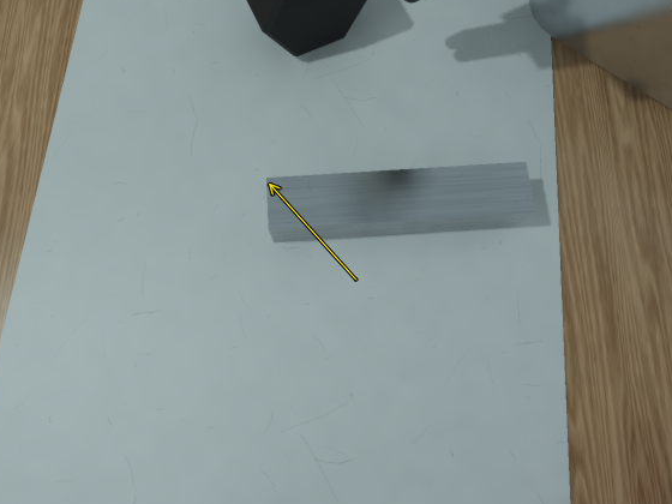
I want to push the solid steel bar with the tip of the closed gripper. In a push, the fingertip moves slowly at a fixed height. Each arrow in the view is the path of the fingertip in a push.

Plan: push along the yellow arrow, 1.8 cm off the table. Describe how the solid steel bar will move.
It slides, and turns clockwise by about 20° (seen from above).
